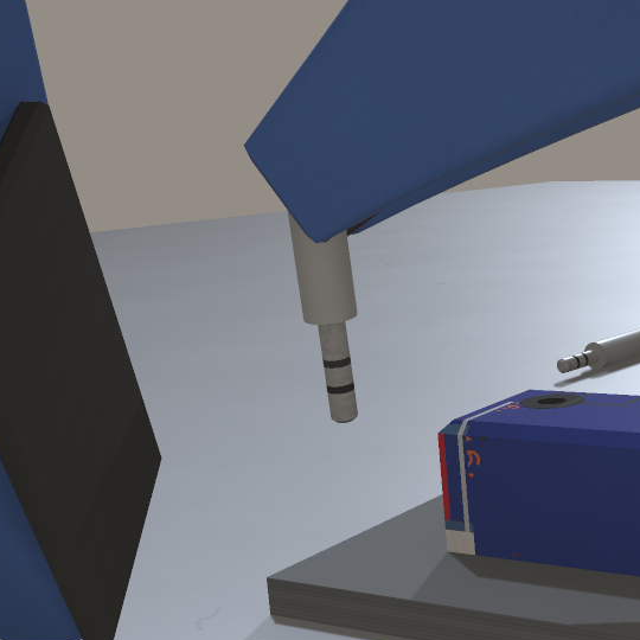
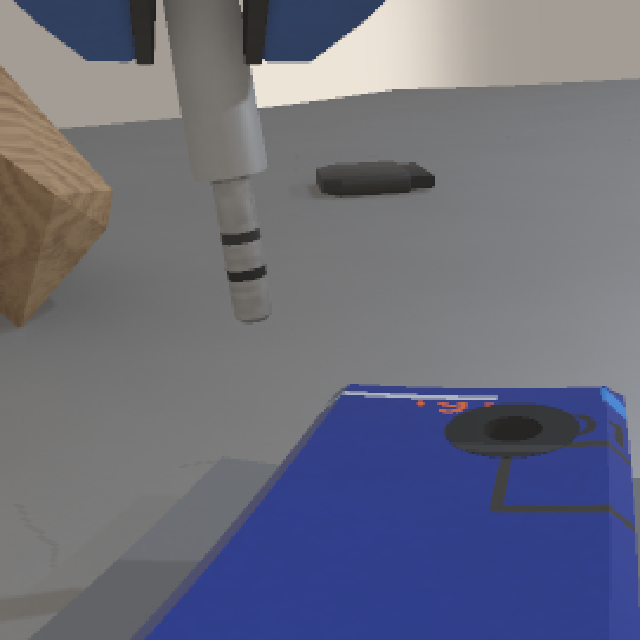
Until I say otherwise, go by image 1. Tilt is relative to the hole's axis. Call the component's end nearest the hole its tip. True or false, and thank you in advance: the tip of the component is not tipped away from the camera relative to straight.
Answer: False

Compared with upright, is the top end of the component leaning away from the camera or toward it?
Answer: toward

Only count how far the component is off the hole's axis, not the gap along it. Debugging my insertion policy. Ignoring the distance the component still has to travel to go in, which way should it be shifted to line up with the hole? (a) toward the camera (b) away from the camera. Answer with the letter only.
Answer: b

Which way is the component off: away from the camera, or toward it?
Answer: toward

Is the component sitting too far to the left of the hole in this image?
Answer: Yes

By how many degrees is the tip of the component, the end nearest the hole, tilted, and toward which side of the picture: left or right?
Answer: 2° to the right
